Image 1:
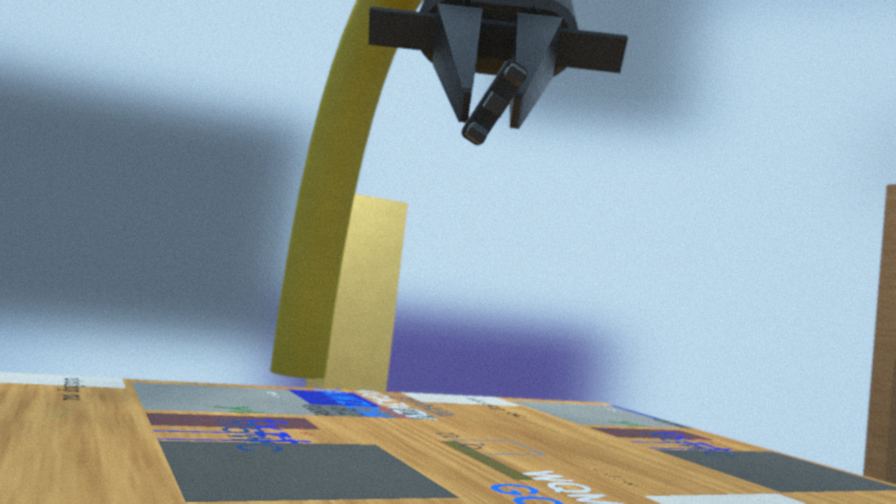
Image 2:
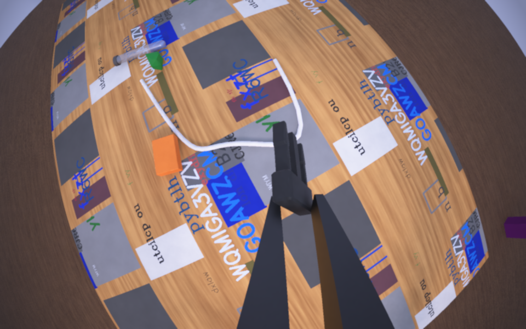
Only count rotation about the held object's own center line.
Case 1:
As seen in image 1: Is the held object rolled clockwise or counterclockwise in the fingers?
clockwise
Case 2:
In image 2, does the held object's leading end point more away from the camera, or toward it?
away
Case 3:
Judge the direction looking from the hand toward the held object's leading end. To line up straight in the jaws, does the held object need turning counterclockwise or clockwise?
clockwise
